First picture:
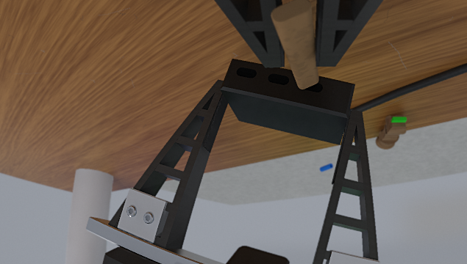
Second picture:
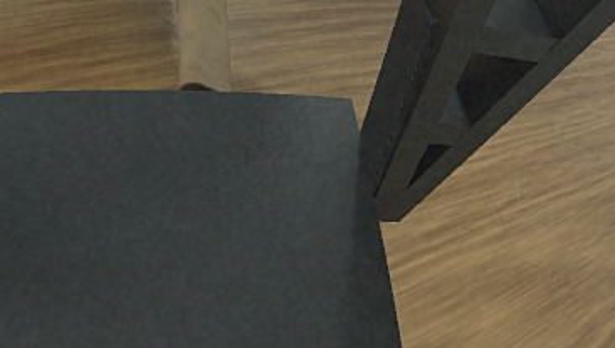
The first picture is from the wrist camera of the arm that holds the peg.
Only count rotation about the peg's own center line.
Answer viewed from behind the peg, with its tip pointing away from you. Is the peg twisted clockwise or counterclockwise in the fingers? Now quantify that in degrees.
23° counterclockwise
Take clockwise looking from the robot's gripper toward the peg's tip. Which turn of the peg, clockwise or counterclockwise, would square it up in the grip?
Clockwise
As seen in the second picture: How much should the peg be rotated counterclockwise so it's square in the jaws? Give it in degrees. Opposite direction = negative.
23
